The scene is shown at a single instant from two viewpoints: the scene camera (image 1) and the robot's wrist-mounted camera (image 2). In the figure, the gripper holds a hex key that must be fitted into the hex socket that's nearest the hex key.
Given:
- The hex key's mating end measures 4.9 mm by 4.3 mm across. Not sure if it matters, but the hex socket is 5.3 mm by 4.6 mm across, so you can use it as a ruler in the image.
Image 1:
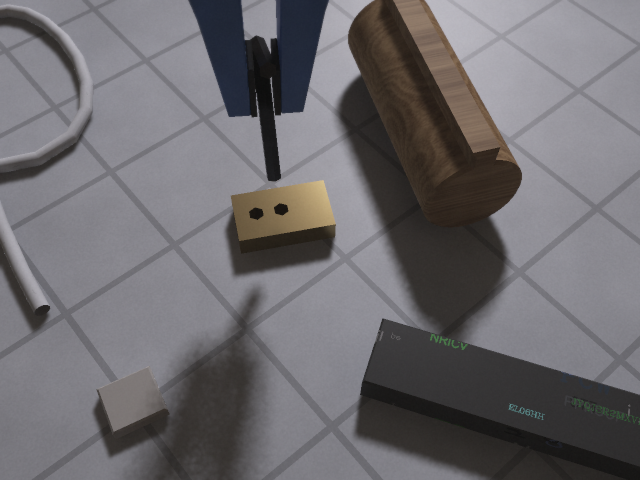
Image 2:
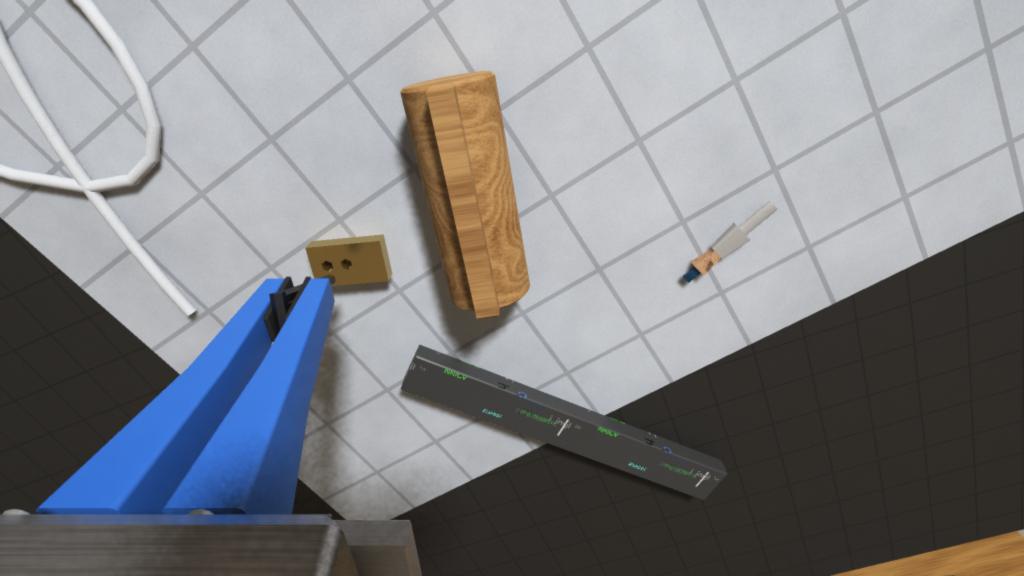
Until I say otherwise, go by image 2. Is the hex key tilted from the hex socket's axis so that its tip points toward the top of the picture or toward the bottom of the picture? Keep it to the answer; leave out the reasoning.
down

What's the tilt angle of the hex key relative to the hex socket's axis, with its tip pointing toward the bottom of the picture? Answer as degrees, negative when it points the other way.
+18

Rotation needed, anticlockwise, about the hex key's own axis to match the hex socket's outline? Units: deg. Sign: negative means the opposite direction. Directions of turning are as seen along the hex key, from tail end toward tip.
-1
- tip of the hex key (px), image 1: (274, 178)
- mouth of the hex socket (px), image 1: (281, 209)
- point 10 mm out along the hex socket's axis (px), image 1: (280, 191)
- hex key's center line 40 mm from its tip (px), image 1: (260, 62)
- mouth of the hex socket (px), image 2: (346, 264)
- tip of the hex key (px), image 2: (330, 280)
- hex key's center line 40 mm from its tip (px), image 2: (285, 297)
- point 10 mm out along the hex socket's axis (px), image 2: (339, 274)
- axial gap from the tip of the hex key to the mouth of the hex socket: 16.7 mm
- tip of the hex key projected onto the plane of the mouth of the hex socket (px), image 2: (342, 263)
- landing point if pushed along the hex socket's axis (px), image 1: (276, 208)

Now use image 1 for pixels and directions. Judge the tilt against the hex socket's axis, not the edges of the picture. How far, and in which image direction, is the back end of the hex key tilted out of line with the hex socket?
2° to the left

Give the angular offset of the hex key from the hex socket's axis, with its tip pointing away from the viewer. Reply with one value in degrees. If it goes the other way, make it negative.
-18

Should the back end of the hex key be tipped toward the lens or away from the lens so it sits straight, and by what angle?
Toward the lens, 18°
